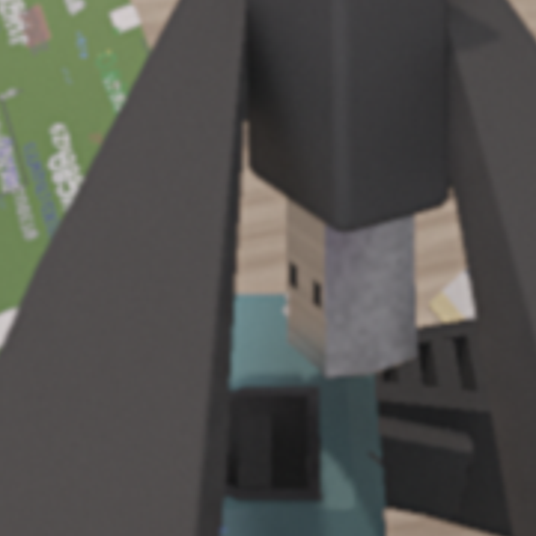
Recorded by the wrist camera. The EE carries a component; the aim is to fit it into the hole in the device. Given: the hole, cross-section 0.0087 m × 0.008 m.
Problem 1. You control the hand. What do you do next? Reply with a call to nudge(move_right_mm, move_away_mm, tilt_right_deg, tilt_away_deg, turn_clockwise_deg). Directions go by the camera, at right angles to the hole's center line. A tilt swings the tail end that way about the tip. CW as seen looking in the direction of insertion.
nudge(-7.0, -3.7, 0, -12, 31)
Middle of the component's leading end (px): (347, 349)
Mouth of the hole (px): (254, 440)
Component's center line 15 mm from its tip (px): (344, 149)
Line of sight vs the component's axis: 63°
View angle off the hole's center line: 47°
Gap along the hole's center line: 4.6 mm
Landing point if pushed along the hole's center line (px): (346, 401)
